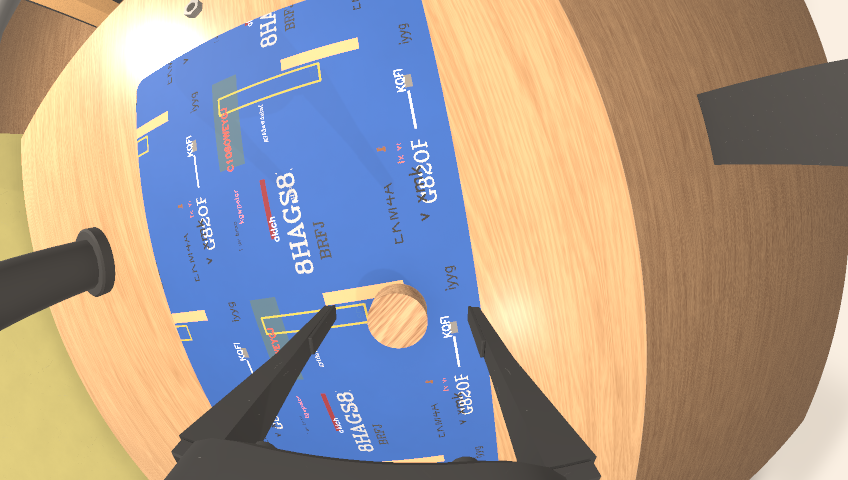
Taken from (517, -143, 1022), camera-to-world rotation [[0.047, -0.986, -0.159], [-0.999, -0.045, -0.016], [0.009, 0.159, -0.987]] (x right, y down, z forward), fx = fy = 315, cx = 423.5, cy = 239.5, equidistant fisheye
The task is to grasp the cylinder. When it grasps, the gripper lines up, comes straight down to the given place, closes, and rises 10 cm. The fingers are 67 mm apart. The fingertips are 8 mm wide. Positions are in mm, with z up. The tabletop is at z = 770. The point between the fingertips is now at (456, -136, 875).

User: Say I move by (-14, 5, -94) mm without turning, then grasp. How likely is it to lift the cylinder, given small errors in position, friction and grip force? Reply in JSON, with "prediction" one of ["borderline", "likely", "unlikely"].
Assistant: {"prediction": "unlikely"}

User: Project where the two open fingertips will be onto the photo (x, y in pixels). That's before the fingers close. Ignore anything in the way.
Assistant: (360, 284) and (443, 284)

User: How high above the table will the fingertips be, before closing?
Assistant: 11 mm

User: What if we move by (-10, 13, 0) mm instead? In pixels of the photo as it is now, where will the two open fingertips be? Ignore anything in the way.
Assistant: (313, 327) and (440, 330)

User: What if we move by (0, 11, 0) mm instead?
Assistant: (315, 309) and (445, 312)

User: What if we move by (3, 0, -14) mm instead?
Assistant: (343, 298) and (465, 298)

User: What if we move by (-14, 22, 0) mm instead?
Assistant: (299, 331) and (423, 336)
